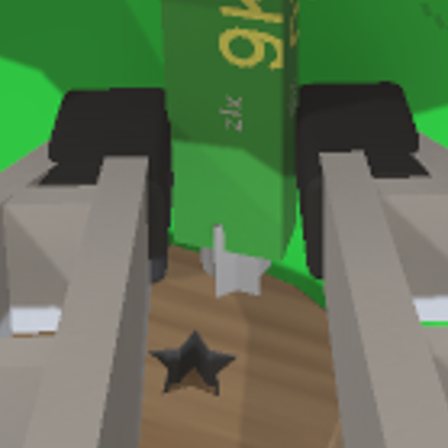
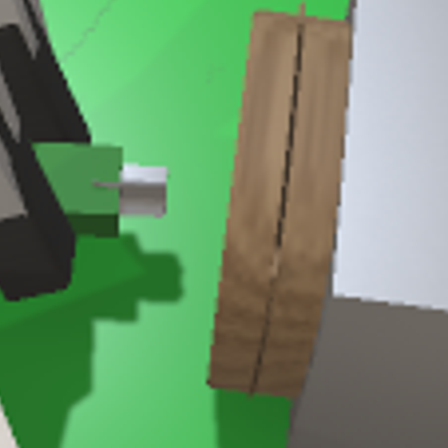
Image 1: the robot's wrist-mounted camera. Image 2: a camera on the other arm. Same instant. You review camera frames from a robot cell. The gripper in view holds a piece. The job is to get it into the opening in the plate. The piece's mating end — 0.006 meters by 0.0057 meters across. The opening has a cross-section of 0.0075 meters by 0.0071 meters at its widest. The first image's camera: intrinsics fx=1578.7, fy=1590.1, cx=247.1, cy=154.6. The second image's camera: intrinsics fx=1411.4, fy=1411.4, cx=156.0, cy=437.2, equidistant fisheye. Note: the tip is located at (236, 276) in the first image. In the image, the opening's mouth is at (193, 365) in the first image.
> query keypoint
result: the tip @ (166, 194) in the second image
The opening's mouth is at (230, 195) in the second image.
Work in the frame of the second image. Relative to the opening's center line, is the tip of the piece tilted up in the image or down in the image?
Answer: Up
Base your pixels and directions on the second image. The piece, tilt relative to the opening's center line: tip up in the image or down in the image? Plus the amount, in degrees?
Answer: 4 degrees up
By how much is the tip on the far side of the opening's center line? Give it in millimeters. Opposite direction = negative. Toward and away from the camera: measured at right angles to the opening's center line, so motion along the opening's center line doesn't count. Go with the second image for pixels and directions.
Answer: 5.3
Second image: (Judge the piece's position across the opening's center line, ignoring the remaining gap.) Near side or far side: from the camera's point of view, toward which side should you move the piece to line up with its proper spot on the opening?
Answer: Near side
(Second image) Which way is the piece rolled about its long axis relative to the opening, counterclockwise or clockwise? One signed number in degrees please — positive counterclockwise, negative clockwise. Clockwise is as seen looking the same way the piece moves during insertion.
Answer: 4
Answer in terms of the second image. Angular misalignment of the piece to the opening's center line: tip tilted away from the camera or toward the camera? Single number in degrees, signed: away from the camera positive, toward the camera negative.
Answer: 2
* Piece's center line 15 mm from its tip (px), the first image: (233, 144)
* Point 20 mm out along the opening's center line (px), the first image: (200, 200)
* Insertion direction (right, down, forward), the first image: [-0.05, 0.74, 0.67]
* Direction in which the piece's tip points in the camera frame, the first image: [0.01, 0.76, 0.65]
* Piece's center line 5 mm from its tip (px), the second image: (122, 192)
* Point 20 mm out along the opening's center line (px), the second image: (51, 174)
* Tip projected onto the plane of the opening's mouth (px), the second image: (229, 202)
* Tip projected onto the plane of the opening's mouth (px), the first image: (232, 332)
